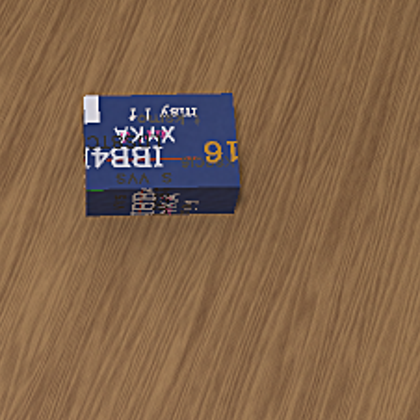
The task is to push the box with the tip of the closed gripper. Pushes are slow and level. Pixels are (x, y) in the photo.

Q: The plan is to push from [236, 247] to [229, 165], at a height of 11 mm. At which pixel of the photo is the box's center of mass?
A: [159, 154]

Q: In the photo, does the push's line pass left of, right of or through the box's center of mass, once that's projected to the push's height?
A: Right of it

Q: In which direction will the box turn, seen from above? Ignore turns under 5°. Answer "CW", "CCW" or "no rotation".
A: CCW
